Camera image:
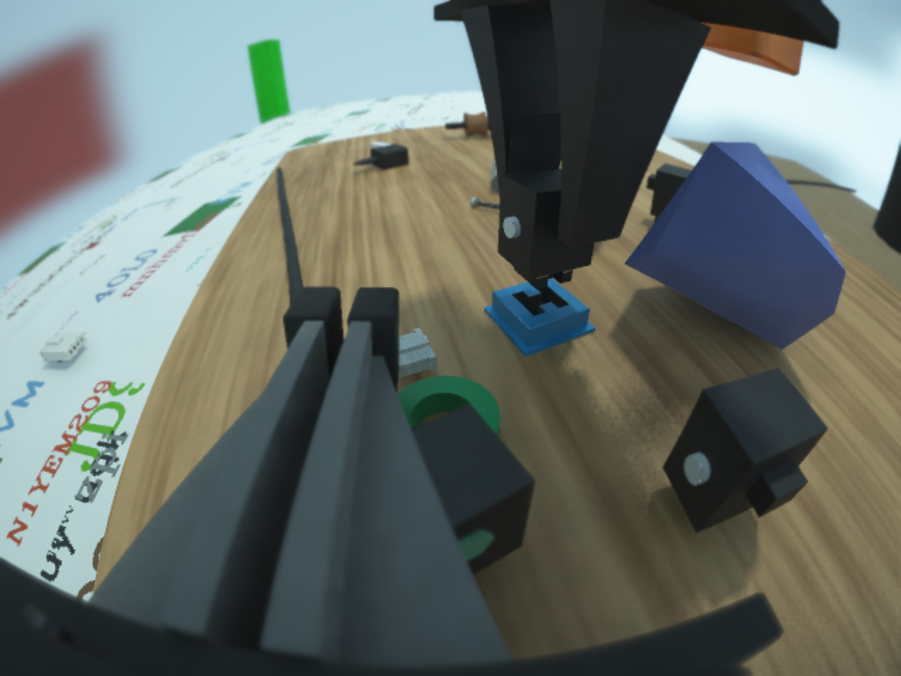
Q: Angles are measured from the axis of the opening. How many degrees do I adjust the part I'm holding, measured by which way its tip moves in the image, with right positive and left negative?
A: 3°

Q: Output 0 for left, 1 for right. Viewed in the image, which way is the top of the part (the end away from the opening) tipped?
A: 1
